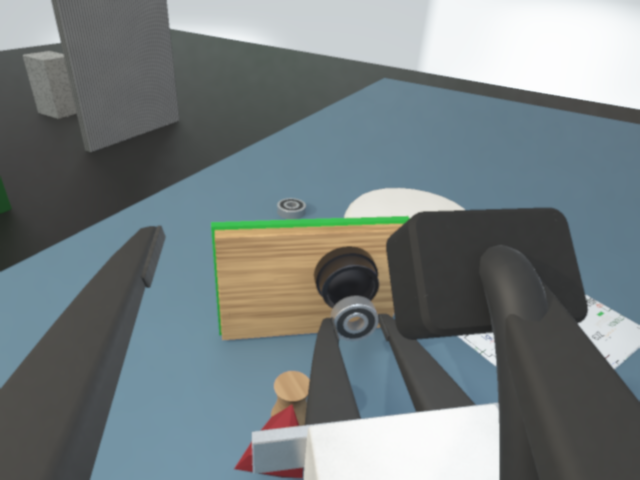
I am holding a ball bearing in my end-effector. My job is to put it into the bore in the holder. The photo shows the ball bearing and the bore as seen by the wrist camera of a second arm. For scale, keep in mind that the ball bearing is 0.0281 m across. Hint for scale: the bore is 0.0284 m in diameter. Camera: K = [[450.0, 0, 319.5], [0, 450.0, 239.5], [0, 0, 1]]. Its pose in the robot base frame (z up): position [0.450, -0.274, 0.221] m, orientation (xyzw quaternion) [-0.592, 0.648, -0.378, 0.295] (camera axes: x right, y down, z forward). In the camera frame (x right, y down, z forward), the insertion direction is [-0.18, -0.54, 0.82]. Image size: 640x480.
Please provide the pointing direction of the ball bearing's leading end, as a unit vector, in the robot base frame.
[1.00, 0.01, -0.07]
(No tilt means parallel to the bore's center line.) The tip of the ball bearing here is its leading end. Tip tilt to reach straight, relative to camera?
4° toward the camera.
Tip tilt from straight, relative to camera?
4° away from the camera.
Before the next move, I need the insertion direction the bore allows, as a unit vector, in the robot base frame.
[1.00, 0.05, 0.00]
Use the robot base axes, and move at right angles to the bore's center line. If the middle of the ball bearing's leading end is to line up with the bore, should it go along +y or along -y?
+y
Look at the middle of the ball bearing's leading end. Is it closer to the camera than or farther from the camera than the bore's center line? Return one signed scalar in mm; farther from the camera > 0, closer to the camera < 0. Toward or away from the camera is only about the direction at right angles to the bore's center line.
+18.9
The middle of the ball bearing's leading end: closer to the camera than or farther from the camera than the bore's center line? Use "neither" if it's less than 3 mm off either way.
farther
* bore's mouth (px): (350, 289)
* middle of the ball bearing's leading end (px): (353, 314)
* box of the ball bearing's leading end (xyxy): [330, 296, 375, 332]
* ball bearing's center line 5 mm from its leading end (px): (354, 319)
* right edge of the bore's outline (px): (373, 281)
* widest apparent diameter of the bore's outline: 48 px
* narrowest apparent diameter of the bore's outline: 36 px
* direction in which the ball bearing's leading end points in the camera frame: [-0.14, -0.49, 0.86]
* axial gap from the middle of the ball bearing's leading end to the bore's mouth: 1.3 mm
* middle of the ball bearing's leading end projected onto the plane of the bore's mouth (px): (352, 313)
